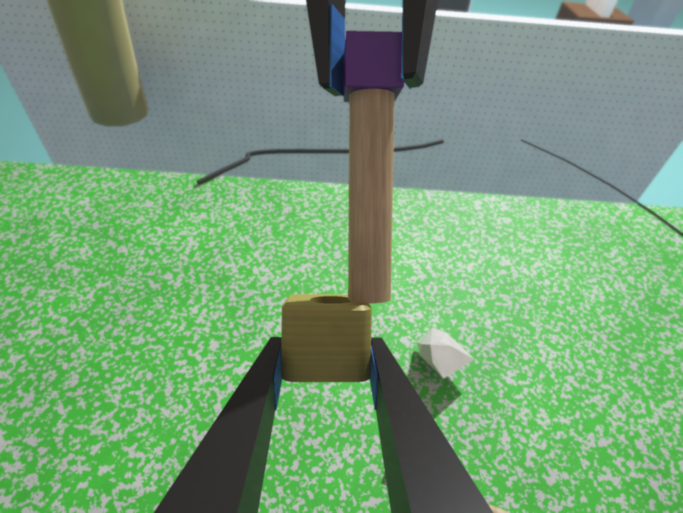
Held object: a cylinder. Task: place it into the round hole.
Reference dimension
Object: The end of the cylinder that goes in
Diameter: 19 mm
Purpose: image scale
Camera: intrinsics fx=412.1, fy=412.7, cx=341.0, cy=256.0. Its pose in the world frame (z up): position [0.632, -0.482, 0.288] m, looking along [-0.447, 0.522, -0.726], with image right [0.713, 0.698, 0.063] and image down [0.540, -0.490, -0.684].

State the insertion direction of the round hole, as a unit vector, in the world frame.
[0.50, -0.46, -0.74]
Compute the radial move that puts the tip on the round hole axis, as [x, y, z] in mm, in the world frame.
[-11.8, -12.0, -0.4]
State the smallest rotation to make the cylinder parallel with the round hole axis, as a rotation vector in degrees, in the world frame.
[-1, -1, 0]
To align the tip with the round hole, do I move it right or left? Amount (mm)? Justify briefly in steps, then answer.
Tip at (369, 298), round hole at (331, 299)
Gap along the axis ≈ 0.4 mm
Pushed straight in, it lands at (369, 299)
Its miss has a component of 37.8 px right
Scale that way ≈ 2.26 px/mm
Offset = 37.8 / 2.26 = 16.7 mm
Answer: Left, 16.7 mm
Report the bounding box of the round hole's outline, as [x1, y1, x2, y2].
[309, 296, 353, 303]
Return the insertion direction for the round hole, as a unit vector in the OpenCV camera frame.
[-0.01, 1.00, 0.07]
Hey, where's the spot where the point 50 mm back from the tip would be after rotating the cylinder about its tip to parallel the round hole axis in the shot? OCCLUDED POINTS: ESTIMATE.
(371, 185)
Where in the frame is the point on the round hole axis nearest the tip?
(331, 298)
